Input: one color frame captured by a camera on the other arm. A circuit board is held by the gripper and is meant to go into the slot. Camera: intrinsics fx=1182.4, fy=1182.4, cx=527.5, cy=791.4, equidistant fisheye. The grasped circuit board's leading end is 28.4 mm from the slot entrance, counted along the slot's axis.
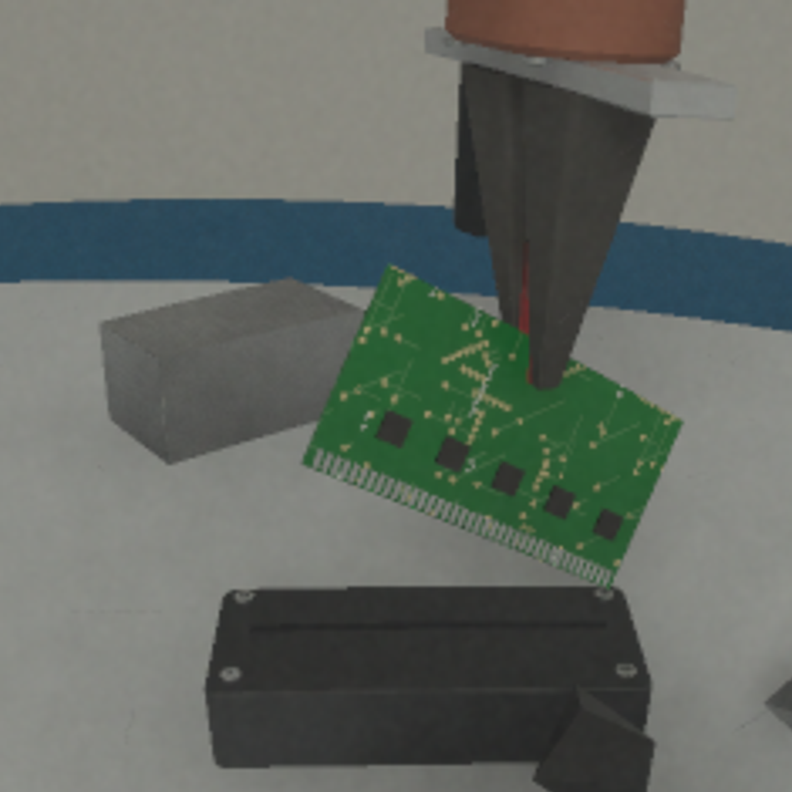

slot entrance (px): (428, 625)
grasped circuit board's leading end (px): (467, 530)
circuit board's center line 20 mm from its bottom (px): (506, 441)
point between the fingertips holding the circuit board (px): (533, 378)
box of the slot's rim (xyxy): [252, 621, 603, 631]
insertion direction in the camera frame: [-0.06, 0.75, 0.66]
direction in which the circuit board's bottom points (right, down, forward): [-0.40, 0.90, 0.20]
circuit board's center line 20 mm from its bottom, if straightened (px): (471, 441)
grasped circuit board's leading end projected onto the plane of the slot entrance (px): (463, 644)
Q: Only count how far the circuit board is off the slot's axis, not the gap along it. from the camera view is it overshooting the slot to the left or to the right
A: to the right
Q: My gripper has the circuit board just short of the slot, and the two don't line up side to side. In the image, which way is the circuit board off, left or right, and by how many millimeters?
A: Right, 7.7 mm
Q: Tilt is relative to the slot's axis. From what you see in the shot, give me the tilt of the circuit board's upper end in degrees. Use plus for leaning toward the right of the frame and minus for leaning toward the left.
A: 21°
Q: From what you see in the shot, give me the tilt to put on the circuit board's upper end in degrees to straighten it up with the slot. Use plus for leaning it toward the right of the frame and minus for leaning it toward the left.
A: -21°
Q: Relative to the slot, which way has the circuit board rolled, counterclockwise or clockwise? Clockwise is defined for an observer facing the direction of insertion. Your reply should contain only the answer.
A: counterclockwise
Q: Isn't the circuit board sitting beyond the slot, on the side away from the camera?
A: No
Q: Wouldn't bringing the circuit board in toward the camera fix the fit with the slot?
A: No
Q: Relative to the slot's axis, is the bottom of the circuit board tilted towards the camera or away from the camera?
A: towards
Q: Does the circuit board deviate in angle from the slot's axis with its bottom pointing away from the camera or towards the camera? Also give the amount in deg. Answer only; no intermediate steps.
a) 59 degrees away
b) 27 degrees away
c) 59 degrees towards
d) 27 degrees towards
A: d
